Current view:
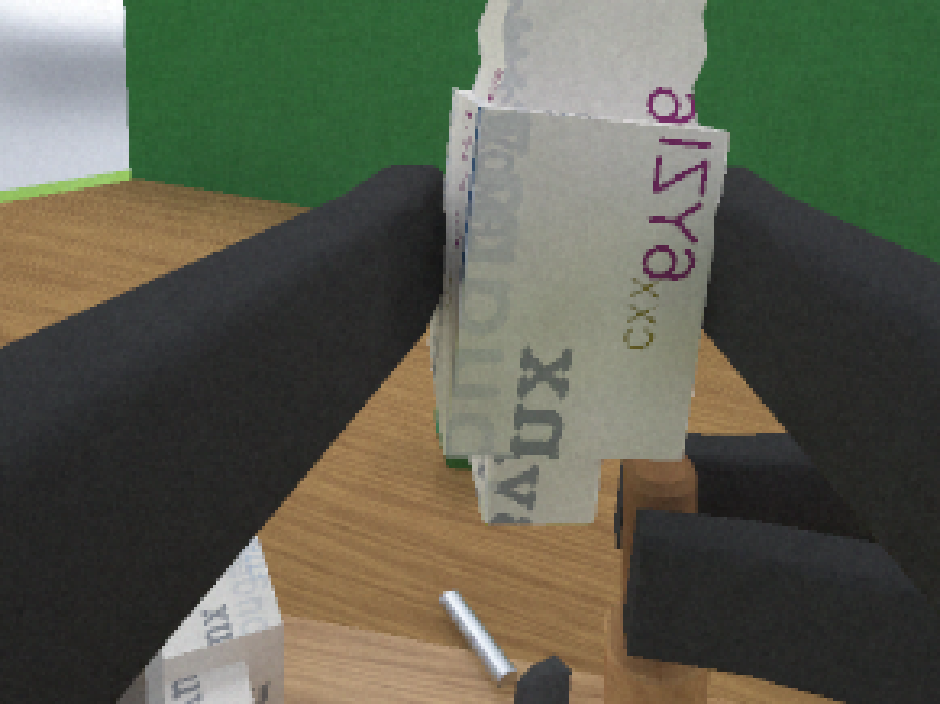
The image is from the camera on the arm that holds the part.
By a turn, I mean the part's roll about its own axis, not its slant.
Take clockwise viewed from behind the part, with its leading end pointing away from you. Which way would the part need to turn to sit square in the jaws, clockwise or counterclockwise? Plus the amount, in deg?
12 degrees clockwise
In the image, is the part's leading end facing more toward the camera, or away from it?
Away
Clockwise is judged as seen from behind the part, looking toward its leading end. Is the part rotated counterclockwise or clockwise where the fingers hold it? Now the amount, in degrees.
12 degrees counterclockwise
